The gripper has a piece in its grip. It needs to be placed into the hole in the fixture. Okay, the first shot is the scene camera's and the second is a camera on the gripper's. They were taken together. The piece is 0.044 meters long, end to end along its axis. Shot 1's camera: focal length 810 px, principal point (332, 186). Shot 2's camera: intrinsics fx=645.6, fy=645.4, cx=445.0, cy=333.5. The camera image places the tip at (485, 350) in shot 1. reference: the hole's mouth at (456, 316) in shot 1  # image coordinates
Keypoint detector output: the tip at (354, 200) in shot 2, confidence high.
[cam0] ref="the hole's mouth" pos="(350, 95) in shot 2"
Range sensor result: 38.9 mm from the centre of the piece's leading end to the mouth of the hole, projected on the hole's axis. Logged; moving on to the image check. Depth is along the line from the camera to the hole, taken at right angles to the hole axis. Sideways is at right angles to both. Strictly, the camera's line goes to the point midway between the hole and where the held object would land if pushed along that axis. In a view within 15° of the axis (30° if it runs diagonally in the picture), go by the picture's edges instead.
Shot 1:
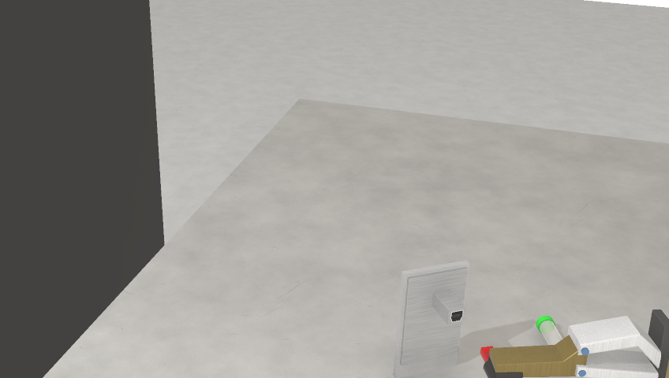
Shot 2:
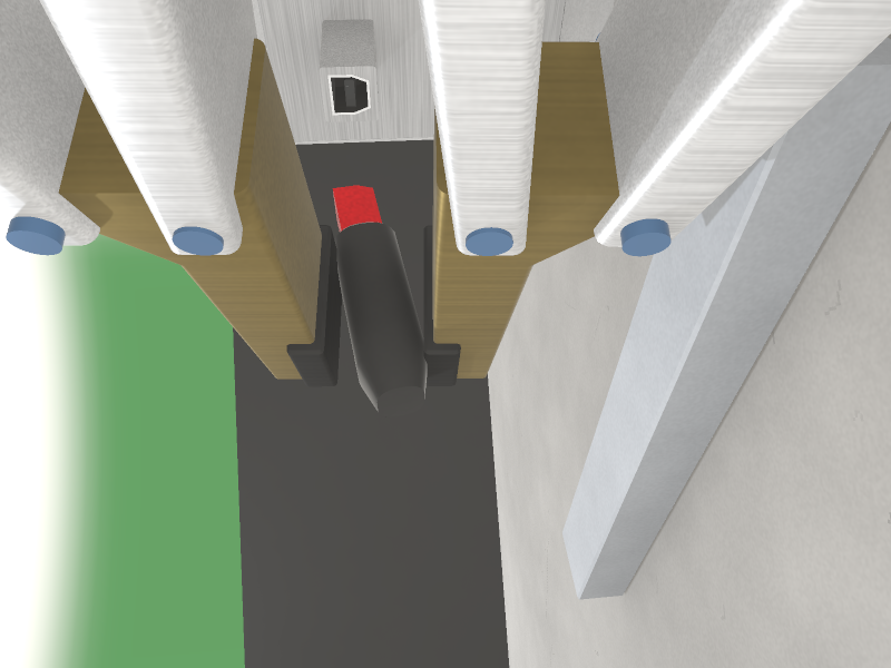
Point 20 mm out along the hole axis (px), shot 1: (471, 332)
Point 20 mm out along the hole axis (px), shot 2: (350, 144)
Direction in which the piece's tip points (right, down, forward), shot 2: [-0.24, -0.81, 0.54]
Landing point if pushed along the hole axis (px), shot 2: (353, 94)
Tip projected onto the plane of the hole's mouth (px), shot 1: (456, 317)
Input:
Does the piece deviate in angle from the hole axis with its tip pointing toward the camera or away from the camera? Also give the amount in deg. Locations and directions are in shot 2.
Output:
6° toward
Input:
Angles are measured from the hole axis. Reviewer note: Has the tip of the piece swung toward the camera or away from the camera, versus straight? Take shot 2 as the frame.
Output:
The tip has swung 6° toward the camera.
